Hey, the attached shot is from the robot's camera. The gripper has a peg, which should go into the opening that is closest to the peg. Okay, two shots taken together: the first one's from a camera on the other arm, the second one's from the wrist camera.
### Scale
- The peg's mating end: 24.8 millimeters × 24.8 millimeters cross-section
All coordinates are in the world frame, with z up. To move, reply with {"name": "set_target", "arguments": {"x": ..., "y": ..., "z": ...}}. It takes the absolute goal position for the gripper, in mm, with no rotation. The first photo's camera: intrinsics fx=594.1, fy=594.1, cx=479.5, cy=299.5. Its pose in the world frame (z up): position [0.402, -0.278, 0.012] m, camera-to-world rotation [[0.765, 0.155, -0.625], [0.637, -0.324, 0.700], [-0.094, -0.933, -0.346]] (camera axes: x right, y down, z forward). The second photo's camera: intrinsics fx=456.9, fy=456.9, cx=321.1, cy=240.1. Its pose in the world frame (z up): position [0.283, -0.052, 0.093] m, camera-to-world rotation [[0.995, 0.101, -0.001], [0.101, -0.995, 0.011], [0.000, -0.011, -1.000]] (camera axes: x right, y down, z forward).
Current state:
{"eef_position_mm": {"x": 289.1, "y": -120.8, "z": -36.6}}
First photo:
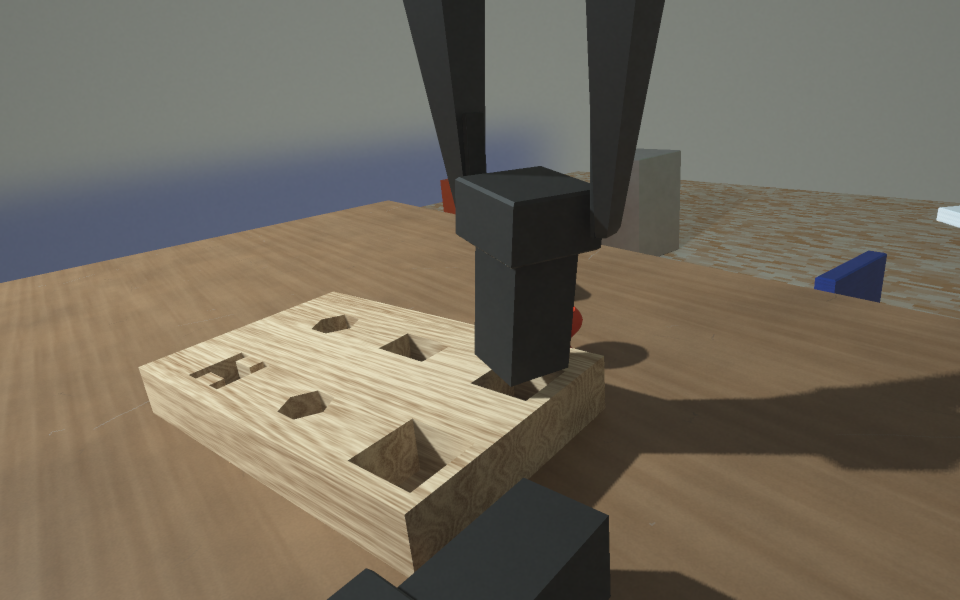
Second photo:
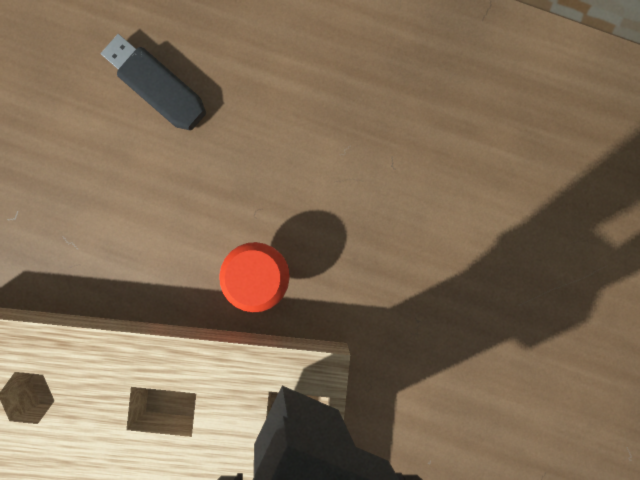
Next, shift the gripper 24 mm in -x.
{"name": "set_target", "arguments": {"x": 265.1, "y": -120.8, "z": -36.6}}
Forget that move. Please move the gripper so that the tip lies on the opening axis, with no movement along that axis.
{"name": "set_target", "arguments": {"x": 288.9, "y": -122.8, "z": -36.6}}
